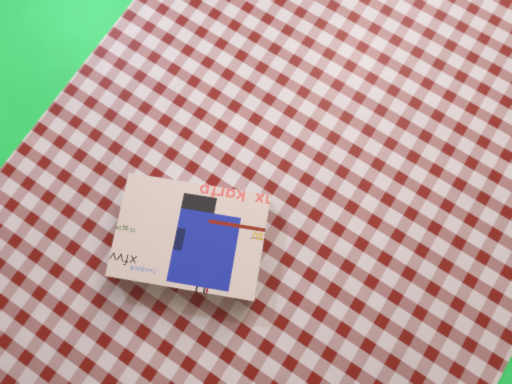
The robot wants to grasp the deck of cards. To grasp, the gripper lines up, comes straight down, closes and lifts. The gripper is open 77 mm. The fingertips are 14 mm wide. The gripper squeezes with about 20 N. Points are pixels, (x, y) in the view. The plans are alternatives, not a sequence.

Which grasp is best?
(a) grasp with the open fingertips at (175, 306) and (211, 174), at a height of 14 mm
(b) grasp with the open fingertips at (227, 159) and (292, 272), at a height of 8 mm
(a)

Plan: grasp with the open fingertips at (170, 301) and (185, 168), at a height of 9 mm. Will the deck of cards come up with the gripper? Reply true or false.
true

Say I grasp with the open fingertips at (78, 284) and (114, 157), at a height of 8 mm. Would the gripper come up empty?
Yes.

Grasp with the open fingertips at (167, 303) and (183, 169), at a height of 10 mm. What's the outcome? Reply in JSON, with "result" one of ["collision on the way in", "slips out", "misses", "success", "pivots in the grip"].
{"result": "success"}

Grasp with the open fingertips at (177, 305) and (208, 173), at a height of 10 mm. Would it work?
Yes

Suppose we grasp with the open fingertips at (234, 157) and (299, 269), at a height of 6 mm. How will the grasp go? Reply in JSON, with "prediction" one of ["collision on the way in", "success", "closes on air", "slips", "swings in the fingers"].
{"prediction": "slips"}

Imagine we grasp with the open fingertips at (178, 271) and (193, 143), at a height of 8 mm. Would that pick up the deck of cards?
No

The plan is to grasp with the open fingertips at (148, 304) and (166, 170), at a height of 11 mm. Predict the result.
It's held firmly, and lifts cleanly.

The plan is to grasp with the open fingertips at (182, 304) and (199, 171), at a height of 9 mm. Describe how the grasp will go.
It's held firmly, and lifts cleanly.
